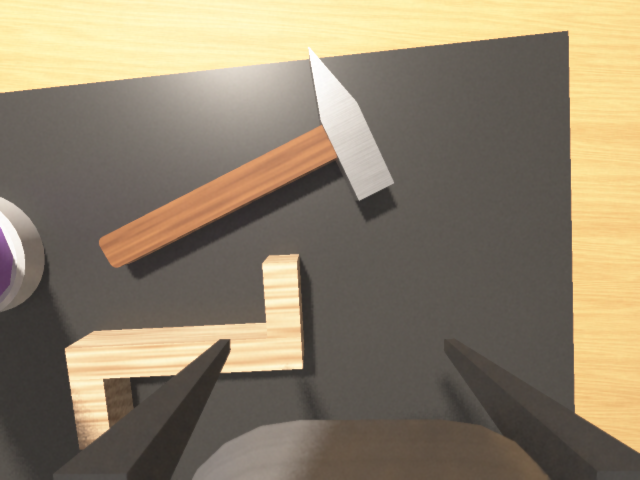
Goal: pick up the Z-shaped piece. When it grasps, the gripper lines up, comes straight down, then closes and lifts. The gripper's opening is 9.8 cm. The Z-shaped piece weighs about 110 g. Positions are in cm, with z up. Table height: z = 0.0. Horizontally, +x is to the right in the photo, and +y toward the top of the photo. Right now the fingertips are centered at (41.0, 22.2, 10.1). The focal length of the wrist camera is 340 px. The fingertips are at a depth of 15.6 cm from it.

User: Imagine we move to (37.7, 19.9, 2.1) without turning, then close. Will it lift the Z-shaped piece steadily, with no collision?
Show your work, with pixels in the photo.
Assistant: Open fingertips: (212, 327) and (352, 327)
Their height above the table: 2.1 cm
Way in: clear.
The fingers overlap it by 0.9 cm from their tips.
Width at the pads: 2.2 cm
Once gripped, the pads press on it head-on.
Weight: about 110 g
Center of mass: (192, 348), 7.0 cm horizontally from the middle of where it's gripped
The pads can hold that.
Answer: Yes.

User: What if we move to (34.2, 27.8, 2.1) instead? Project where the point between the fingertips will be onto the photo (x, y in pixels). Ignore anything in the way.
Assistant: (229, 214)

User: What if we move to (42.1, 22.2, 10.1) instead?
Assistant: (361, 344)
